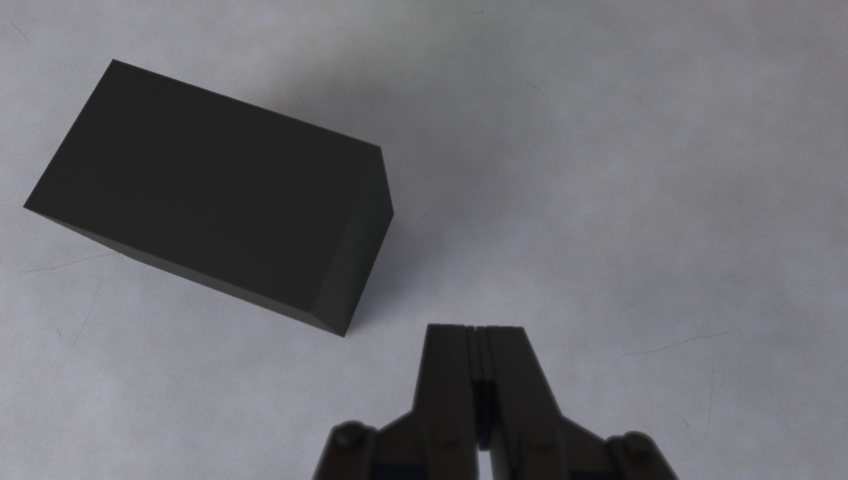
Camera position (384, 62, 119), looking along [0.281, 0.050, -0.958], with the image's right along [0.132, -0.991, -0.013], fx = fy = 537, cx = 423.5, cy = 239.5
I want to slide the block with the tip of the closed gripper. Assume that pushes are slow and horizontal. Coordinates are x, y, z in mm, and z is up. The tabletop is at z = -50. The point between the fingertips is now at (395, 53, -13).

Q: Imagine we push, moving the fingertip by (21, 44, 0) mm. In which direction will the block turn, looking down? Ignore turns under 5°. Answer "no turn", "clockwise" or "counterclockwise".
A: no turn
